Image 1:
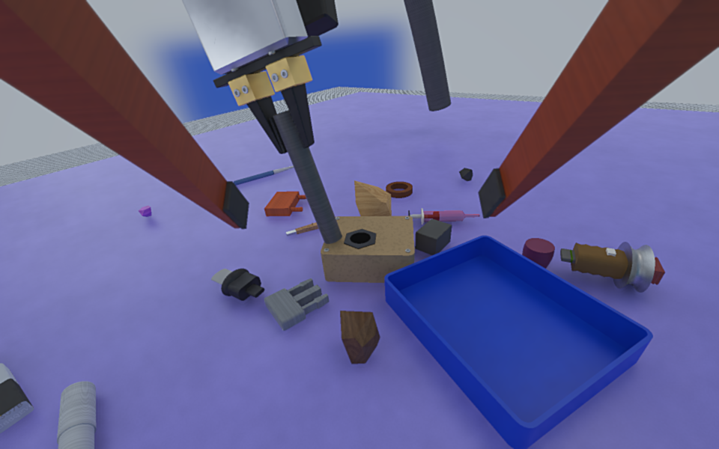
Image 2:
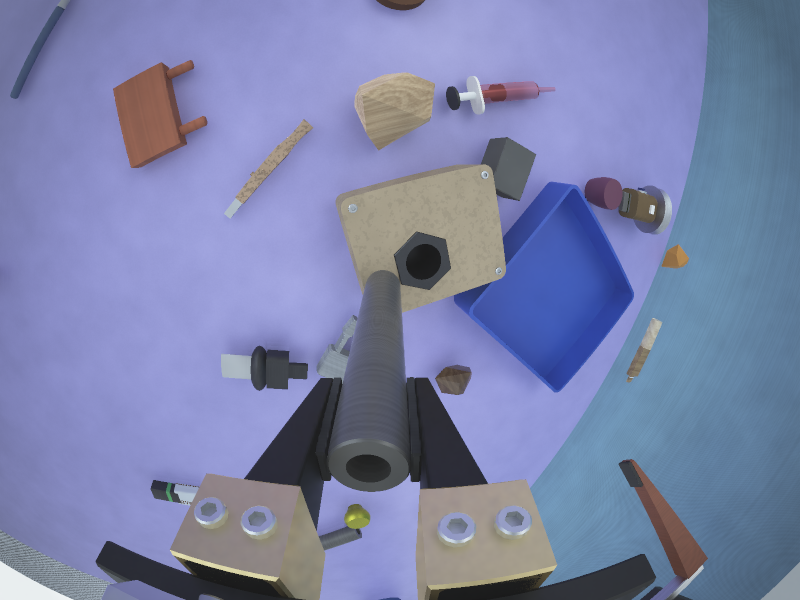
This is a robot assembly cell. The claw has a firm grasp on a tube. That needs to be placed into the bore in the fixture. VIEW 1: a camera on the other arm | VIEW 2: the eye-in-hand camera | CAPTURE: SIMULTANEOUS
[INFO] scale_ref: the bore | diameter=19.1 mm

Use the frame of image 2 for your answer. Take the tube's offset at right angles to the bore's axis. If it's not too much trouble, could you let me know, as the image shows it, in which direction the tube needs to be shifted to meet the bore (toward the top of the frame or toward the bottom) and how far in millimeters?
Toward the top of the frame, 10 mm
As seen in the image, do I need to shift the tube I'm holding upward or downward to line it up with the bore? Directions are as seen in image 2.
upward
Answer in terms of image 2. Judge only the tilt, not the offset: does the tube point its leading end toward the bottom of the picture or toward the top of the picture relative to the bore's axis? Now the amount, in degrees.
Down, 1°
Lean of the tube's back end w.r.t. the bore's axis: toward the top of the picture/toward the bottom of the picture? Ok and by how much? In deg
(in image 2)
Up, 1°
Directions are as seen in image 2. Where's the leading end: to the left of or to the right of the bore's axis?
Left
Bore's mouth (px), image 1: (360, 237)
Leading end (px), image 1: (333, 238)
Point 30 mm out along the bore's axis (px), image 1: (357, 208)
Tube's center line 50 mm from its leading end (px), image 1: (313, 188)
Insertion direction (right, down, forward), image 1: [0.07, 0.84, 0.54]
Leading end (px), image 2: (383, 286)
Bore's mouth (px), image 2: (423, 262)
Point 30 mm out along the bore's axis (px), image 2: (446, 280)
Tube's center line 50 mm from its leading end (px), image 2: (379, 331)
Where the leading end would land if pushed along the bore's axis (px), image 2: (382, 285)
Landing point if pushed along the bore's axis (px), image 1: (333, 240)
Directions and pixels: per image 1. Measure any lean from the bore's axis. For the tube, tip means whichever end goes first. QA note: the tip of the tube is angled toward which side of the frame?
Right
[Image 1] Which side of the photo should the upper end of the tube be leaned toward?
The right.
